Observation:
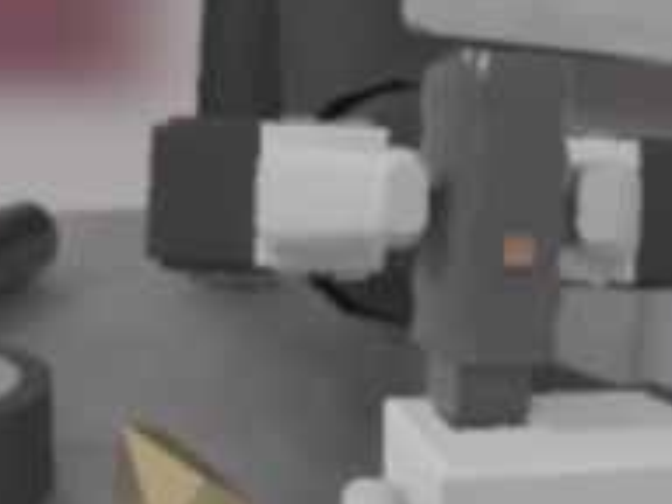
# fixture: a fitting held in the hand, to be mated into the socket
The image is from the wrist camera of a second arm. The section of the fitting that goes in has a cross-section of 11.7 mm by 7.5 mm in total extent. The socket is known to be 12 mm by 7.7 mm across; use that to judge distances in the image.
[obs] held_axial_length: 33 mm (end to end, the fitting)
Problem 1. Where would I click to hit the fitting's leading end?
x=477, y=411
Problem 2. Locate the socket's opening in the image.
x=480, y=417
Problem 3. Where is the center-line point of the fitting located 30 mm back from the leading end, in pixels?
x=492, y=100
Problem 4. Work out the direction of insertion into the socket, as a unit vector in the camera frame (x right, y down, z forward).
[0.00, 1.00, 0.02]
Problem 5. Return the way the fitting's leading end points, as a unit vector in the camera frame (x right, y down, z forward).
[-0.04, 1.00, 0.02]
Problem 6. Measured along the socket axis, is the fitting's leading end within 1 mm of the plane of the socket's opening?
yes
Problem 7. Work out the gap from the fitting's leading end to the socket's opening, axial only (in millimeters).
0.3 mm
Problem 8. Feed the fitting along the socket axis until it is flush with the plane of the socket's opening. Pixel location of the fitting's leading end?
x=477, y=414
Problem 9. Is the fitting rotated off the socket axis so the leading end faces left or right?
left
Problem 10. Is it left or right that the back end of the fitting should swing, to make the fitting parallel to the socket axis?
left
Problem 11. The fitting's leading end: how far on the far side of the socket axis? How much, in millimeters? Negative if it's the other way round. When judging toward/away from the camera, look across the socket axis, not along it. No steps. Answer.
1.7
